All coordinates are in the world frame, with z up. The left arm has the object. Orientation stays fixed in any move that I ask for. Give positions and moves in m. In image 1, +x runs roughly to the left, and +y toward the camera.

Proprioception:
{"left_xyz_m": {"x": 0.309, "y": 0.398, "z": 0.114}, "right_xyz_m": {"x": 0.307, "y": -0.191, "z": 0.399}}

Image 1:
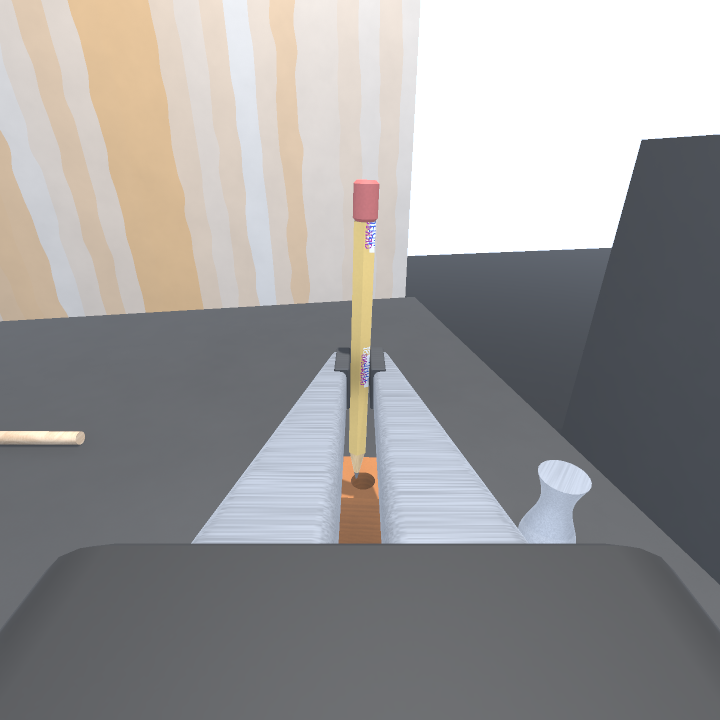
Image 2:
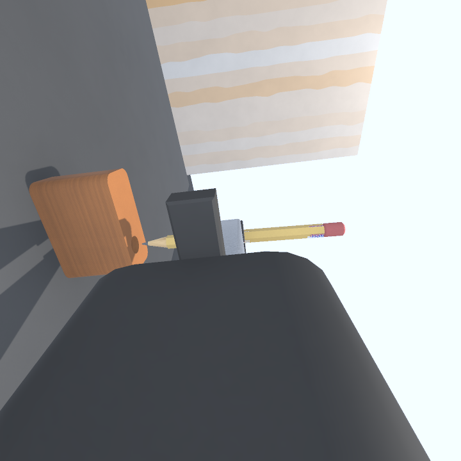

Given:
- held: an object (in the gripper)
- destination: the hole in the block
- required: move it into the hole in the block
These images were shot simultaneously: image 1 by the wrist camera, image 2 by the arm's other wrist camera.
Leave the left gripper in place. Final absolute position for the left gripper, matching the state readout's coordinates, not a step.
{"x": 0.309, "y": 0.398, "z": 0.114}
